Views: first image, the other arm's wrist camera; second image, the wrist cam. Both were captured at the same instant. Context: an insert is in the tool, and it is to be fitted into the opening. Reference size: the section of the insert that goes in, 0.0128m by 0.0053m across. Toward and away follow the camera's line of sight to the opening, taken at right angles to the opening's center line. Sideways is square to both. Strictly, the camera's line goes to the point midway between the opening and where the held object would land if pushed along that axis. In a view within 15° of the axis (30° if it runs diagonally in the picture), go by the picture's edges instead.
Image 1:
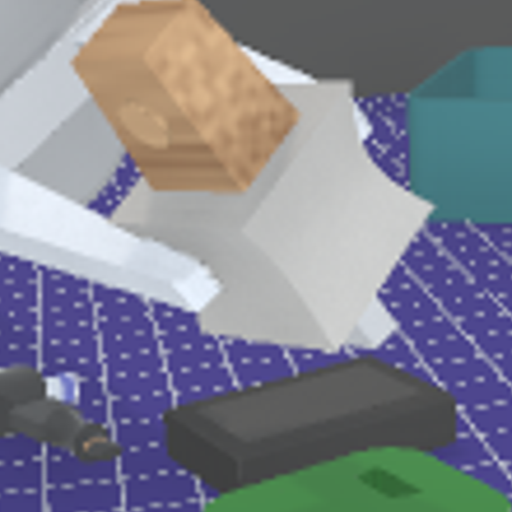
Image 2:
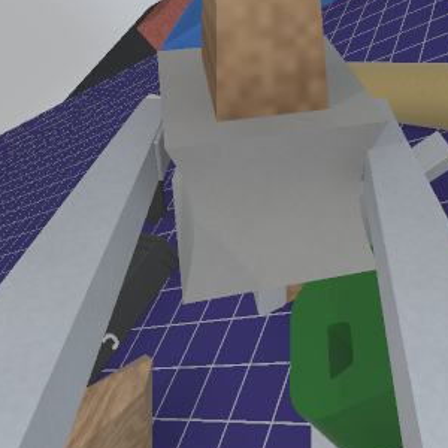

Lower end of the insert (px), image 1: [363, 334]
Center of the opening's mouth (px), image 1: [386, 483]
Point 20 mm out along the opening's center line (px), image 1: [381, 371]
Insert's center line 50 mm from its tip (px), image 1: [194, 112]
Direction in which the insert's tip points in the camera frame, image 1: [0.52, 0.64, 0.56]
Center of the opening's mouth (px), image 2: [340, 346]
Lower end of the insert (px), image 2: [267, 288]
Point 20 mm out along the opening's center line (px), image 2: [282, 288]
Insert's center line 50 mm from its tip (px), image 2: [258, 30]
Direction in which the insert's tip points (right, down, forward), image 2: [0.00, 0.90, 0.44]
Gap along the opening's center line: 25 mm
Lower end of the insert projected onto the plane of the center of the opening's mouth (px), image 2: [342, 363]
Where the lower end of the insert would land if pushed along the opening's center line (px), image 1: [369, 475]
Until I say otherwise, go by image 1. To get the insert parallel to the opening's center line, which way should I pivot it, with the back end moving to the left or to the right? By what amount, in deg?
Right, 27°
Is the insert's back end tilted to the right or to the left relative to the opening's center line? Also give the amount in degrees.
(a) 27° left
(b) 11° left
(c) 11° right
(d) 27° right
a
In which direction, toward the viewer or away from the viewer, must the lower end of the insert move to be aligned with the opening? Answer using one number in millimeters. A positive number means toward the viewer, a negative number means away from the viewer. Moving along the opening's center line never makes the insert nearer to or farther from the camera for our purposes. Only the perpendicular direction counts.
3
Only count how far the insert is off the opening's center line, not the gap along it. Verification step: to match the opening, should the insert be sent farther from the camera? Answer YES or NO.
NO
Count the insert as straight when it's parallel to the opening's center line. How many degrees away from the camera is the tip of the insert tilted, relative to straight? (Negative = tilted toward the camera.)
23°
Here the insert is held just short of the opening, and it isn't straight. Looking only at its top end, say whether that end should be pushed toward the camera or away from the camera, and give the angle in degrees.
Away from the camera, 23°
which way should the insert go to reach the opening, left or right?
right
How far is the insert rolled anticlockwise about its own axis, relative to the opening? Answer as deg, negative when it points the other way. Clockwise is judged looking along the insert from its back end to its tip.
14
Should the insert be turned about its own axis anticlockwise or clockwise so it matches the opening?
Clockwise
